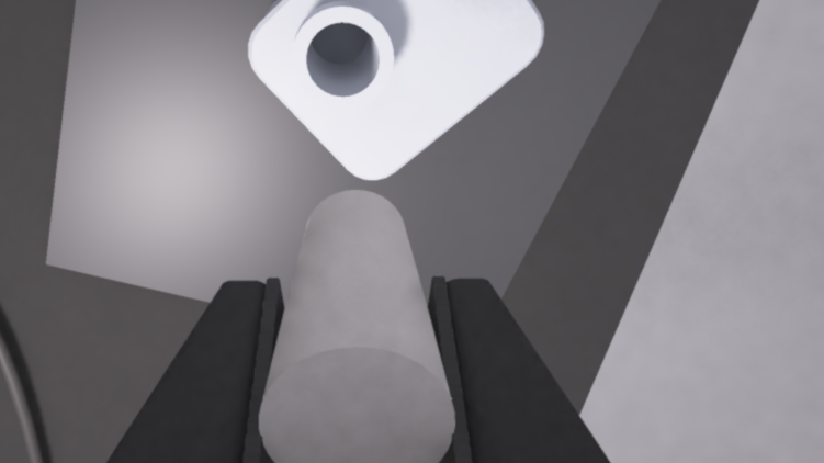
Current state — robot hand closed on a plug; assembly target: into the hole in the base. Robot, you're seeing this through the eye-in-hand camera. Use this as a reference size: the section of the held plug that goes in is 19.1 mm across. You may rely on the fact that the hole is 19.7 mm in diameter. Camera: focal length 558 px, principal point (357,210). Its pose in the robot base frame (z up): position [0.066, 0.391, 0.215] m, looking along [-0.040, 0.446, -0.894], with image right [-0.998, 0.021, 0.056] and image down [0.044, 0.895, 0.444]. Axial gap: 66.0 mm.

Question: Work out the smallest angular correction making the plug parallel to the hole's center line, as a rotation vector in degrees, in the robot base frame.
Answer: [-2, -3, 0]
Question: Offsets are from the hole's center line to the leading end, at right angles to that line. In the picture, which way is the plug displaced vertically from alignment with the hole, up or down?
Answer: Down
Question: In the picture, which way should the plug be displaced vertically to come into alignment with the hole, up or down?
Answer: Up
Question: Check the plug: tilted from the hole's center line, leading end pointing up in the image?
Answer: No
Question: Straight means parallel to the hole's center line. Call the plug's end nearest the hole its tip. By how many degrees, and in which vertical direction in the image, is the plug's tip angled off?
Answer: 2° down
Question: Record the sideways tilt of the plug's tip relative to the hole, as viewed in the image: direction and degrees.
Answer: Right, 3°
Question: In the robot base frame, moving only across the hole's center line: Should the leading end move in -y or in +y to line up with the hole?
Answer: -y
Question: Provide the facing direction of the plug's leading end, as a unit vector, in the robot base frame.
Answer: [-0.05, 0.04, -1.00]
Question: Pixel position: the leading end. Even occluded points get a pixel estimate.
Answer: (355,236)
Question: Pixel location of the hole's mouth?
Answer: (342,60)
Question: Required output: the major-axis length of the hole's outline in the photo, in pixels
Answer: 75 px
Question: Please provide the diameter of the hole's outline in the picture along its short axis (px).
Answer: 73 px
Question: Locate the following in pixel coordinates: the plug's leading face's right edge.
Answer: (405,235)
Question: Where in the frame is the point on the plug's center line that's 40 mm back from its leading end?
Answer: (356,400)
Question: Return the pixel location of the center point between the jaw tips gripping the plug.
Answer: (356,303)
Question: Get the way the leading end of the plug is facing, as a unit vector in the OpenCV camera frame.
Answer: [-0.01, -0.41, 0.91]
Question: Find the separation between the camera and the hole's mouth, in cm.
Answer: 15.4 cm
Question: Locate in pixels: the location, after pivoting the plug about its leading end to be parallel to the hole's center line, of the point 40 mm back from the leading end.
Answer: (374,412)
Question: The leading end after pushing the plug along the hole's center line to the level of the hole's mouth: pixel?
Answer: (343,122)
